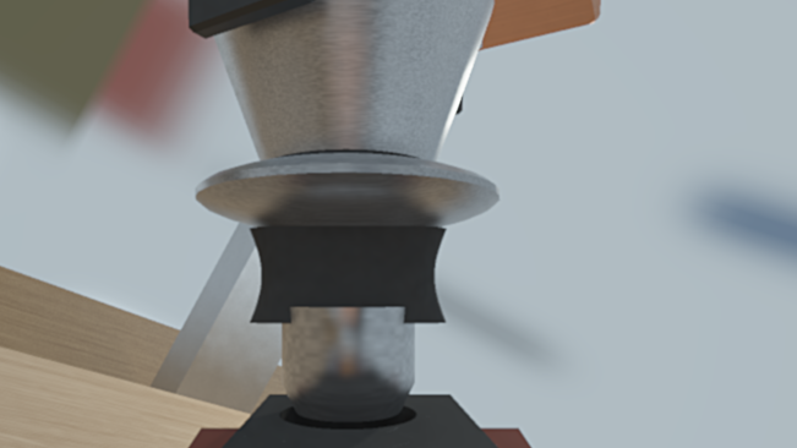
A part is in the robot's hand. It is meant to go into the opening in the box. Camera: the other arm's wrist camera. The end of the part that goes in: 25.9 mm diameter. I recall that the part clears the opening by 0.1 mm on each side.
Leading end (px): (348, 409)
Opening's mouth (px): (348, 412)
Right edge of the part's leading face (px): (400, 409)
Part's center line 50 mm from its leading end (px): (348, 152)
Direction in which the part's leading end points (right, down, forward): [0.00, 1.00, 0.01]
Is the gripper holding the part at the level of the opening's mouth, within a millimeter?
Yes
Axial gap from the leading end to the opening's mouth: 0.2 mm
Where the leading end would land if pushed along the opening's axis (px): (348, 410)
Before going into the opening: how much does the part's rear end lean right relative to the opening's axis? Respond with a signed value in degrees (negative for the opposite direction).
0.0
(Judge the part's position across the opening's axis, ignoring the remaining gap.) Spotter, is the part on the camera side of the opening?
No
